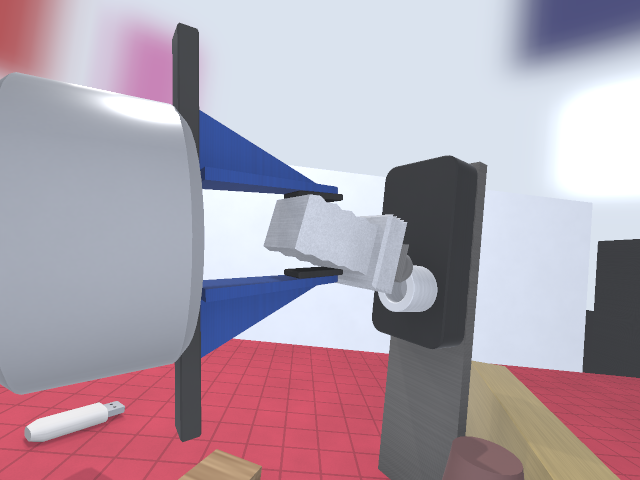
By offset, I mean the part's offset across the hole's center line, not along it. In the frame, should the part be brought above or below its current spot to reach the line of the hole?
Below

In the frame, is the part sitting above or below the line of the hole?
Above

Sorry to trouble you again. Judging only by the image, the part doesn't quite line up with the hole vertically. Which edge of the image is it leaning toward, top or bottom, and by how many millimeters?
Top, 9.3 mm

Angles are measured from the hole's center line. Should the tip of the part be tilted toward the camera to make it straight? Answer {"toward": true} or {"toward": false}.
{"toward": true}

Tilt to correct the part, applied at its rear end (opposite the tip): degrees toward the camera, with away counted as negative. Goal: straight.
-2°

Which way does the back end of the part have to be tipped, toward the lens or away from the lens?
Away from the lens

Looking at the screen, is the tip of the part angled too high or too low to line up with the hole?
Too low

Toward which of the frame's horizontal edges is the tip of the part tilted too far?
Toward the bottom edge

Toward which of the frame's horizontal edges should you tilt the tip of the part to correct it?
Toward the top edge

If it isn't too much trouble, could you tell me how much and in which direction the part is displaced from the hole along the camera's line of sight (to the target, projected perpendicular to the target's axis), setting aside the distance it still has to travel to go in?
9.4 mm toward the camera

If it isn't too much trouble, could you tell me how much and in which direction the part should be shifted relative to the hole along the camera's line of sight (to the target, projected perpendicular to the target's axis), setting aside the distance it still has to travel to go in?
9.4 mm away from the camera

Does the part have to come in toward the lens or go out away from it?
out
